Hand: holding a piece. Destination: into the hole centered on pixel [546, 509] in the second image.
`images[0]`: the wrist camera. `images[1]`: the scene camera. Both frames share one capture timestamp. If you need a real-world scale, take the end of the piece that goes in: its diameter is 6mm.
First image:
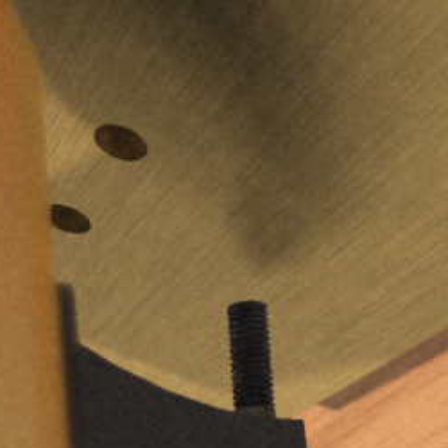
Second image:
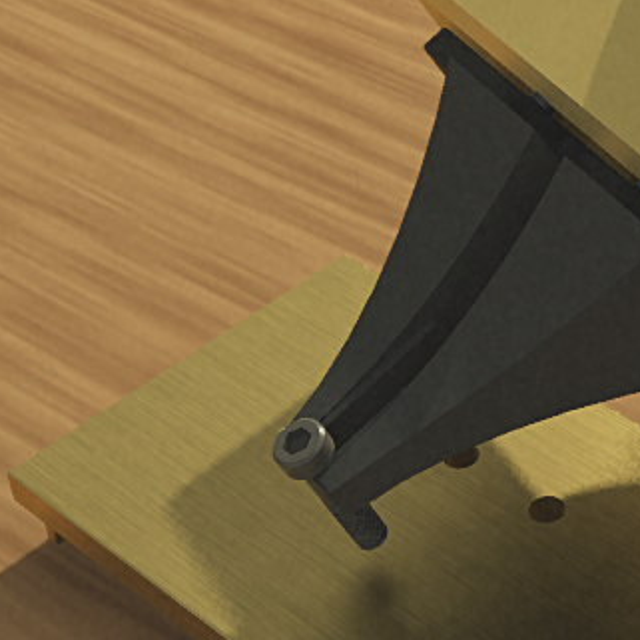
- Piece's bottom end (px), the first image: [247, 306]
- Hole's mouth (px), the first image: [120, 143]
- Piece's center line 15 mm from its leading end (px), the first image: [254, 408]
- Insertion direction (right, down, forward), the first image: [0.15, -0.85, 0.51]
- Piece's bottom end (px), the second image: [372, 536]
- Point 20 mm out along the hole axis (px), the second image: [538, 425]
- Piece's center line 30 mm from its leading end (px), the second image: [298, 442]
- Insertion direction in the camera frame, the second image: [0.02, 0.84, 0.54]
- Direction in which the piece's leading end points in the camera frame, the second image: [0.28, 0.66, 0.69]
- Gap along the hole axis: 4.8 mm
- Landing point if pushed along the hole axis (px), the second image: [375, 555]
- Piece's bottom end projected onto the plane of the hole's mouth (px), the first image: [254, 278]
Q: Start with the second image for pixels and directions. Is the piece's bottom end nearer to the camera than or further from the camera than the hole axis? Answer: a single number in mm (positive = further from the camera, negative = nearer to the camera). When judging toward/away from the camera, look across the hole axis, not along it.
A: -4.5
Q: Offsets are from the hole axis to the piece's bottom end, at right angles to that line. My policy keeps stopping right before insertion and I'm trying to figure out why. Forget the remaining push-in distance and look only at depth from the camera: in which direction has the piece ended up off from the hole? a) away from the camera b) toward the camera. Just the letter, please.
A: b
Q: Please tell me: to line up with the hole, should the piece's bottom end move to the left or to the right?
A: Right
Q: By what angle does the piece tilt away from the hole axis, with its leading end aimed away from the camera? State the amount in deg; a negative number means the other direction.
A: 10.1
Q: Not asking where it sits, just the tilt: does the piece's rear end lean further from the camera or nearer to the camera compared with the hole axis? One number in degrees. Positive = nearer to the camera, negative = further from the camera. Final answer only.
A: 10.1
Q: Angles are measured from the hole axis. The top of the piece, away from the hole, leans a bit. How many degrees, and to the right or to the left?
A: 17.7° to the left
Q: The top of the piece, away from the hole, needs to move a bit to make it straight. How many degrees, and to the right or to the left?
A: 17.7° to the right
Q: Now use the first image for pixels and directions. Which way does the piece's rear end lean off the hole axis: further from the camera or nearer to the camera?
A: Further
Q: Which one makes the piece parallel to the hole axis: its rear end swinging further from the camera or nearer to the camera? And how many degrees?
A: Nearer, 8.7°
